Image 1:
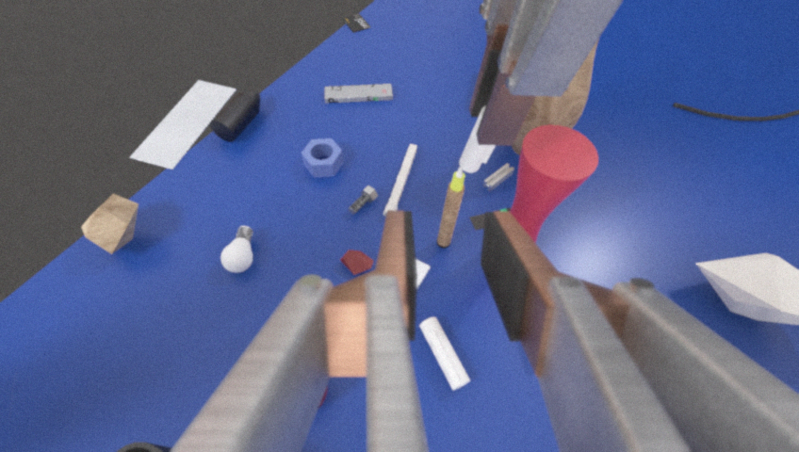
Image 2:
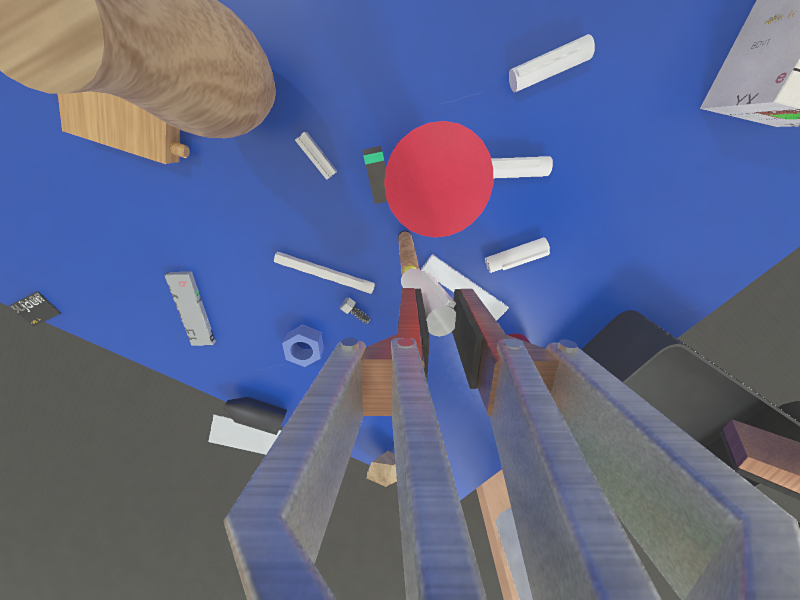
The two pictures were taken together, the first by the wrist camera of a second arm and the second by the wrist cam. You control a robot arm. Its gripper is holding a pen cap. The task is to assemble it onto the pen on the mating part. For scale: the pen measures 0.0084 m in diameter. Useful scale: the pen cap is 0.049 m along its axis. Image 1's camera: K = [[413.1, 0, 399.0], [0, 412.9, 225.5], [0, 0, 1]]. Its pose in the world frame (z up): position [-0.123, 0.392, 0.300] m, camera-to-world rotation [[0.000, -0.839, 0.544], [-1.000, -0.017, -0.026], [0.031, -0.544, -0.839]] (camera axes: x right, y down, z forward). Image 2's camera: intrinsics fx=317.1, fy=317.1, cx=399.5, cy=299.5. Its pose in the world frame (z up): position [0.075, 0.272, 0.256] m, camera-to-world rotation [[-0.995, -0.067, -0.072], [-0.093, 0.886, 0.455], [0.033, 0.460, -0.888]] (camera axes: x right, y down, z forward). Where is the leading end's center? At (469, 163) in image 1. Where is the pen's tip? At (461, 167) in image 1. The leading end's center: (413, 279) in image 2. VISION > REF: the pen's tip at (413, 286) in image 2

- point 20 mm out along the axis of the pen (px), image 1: (466, 145)
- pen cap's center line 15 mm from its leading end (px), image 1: (475, 150)
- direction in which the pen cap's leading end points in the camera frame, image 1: [-0.11, 0.40, 0.91]
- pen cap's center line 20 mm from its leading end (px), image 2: (422, 293)
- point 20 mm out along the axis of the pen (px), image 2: (415, 302)
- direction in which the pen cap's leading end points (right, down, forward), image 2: [-0.20, -0.40, 0.90]
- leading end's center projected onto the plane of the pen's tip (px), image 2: (412, 277)
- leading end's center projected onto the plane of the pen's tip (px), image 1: (468, 166)
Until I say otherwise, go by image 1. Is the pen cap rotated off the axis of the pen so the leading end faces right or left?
left
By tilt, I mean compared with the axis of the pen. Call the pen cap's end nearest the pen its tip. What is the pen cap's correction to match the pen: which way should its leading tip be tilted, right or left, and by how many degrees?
Right, 7 degrees
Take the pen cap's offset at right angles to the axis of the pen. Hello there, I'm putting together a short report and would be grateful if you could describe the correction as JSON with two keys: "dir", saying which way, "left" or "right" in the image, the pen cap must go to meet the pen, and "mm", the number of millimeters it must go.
{"dir": "left", "mm": 4.6}
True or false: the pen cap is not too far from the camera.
False
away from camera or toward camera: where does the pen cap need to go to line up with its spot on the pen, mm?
toward camera, 2.0 mm
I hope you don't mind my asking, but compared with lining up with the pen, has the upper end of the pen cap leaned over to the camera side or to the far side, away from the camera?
Camera side
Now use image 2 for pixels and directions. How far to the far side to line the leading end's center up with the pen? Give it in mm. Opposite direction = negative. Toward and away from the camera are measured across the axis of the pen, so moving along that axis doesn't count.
5.0
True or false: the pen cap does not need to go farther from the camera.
False
